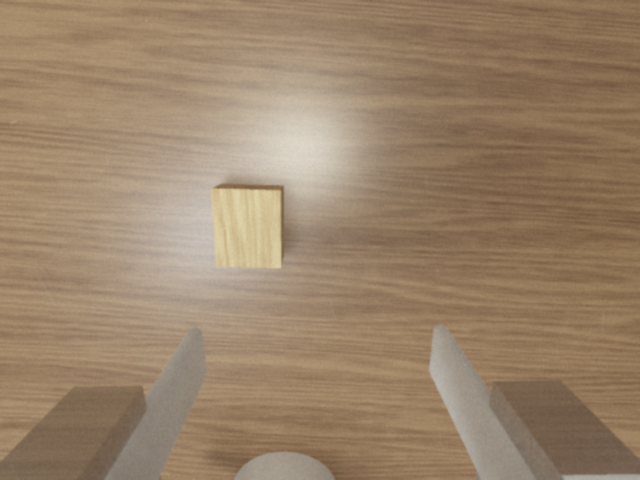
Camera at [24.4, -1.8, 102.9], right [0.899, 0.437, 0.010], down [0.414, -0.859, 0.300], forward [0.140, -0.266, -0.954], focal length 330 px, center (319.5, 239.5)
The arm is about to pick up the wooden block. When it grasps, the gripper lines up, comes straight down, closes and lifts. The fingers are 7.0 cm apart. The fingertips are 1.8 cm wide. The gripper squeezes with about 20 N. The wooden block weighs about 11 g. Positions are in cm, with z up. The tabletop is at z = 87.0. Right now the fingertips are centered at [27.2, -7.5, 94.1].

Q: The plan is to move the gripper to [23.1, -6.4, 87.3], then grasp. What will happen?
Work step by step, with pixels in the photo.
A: Open fingertips: [177, 214] and [322, 213]
Their height above the table: 0.3 cm
Way in: clear.
The fingers overlap it by 1.3 cm from their tips.
Width at the pads: 2.9 cm
Once gripped, the pads press on it head-on.
Weight: about 11 g
Center of mass: [250, 225], 0.4 cm horizontally from the middle of where it's gripped
The pads can hold that.
Answer: It's held firmly, and lifts cleanly.

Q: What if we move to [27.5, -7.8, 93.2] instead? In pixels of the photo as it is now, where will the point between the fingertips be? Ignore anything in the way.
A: [320, 345]

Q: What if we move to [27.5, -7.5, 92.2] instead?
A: [325, 320]

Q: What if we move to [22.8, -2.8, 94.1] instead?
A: [241, 145]
